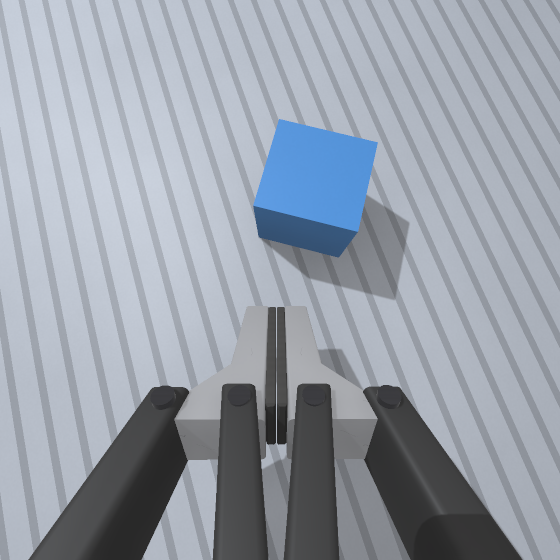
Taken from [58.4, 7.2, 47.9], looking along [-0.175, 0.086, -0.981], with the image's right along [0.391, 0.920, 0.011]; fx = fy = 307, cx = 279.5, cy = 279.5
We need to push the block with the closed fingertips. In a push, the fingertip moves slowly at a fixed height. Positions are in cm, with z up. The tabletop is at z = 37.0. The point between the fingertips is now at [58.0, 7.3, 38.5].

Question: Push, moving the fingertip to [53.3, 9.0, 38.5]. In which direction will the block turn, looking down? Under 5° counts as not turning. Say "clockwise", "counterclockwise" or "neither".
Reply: clockwise
